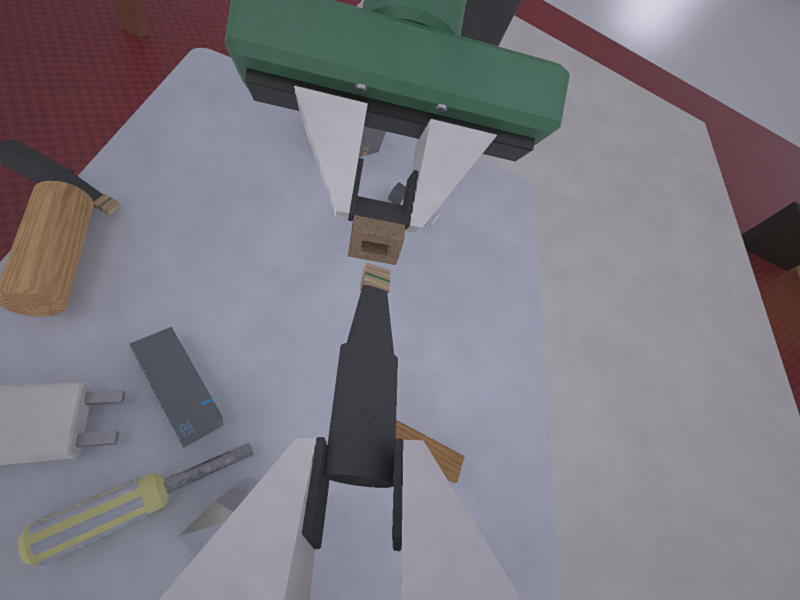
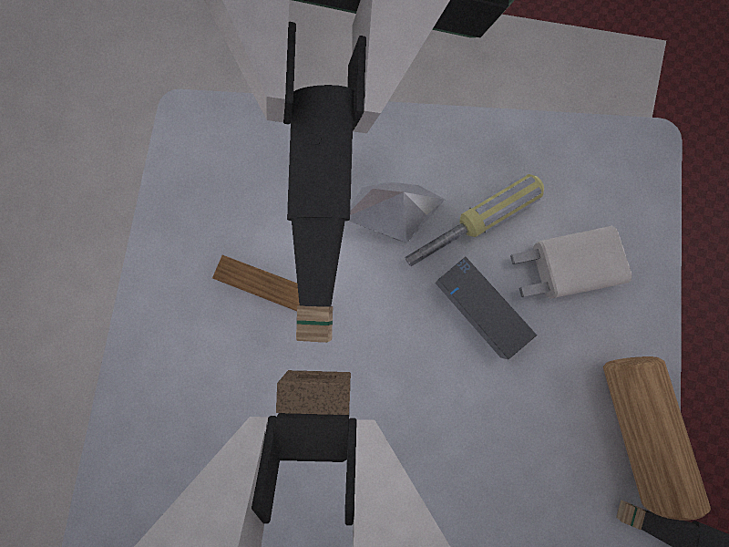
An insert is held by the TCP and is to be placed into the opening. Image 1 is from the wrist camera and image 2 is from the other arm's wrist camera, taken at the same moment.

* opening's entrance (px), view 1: [375, 248]
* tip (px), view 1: [376, 270]
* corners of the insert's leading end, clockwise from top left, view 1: [367, 262], [389, 270], [385, 277], [362, 269]
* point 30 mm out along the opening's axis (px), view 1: [370, 303]
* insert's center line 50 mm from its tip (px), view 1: [367, 378]
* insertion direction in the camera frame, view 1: [0.03, -0.78, 0.63]
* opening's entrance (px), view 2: [316, 376]
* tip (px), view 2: [314, 340]
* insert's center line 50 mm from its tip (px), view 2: [319, 189]
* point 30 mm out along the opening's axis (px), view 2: [320, 283]
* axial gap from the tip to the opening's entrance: 11.3 mm
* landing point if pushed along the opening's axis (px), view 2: [312, 375]
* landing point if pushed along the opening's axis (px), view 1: [377, 251]
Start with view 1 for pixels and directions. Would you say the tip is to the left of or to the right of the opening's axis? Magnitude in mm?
right, 1.2 mm
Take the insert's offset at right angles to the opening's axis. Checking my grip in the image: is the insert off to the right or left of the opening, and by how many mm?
Right, 1.2 mm
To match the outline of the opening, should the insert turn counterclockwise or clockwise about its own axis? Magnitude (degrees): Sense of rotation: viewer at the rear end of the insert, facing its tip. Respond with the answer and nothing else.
counterclockwise, 13°
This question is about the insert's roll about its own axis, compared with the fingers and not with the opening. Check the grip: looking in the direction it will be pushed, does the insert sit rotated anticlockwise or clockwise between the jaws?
It sits rotated clockwise between the jaws.
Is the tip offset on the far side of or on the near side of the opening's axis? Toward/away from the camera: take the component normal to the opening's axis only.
far side
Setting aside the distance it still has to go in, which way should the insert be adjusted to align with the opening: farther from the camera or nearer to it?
Nearer
